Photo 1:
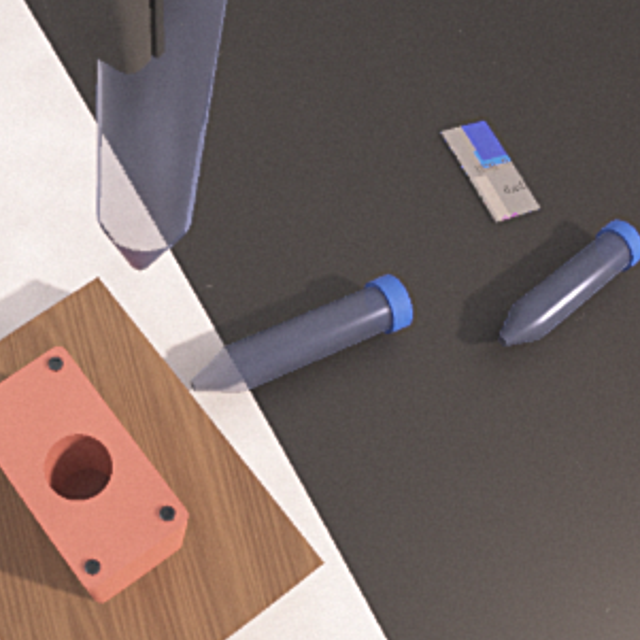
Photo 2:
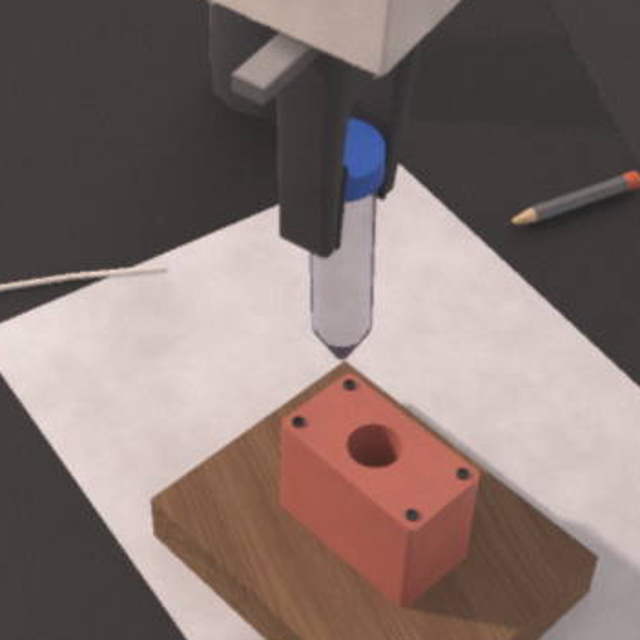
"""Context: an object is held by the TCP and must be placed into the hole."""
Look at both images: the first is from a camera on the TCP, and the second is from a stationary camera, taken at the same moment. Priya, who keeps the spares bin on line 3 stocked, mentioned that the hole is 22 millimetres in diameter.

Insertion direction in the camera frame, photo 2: [-0.04, 0.71, 0.70]
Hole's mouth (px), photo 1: (78, 467)
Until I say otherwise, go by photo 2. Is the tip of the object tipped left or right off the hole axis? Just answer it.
Right
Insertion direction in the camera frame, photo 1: [-0.03, 0.35, 0.94]
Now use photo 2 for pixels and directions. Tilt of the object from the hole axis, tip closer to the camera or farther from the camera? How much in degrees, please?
7° farther
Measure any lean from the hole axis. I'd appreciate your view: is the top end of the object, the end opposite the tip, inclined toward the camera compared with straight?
Yes
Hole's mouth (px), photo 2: (374, 445)
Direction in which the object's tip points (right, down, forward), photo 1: [-0.08, 0.45, 0.89]
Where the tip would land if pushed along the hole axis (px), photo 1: (142, 387)
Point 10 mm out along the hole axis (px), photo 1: (75, 459)
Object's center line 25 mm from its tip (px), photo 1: (145, 191)
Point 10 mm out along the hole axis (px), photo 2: (376, 429)
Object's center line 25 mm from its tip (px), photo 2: (341, 308)
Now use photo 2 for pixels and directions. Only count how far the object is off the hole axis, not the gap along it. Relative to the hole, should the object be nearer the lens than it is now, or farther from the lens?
Farther
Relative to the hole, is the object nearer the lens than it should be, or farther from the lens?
Nearer
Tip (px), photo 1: (140, 261)
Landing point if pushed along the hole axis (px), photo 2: (333, 506)
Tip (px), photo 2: (341, 353)
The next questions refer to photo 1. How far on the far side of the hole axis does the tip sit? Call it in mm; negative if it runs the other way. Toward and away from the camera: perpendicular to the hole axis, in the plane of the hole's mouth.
23.2
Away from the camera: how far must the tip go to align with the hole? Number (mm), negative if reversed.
-23.2
